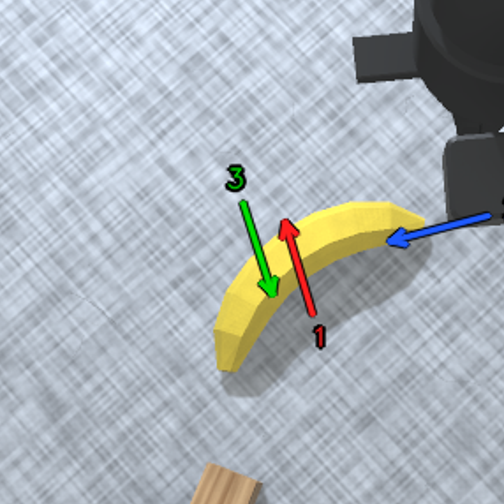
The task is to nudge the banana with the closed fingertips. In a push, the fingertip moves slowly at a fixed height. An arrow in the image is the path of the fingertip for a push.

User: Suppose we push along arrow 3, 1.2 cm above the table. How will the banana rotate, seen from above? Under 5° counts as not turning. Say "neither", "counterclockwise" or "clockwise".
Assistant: counterclockwise

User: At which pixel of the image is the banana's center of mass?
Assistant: (301, 264)

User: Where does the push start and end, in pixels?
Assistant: From (243, 203) to (272, 294)
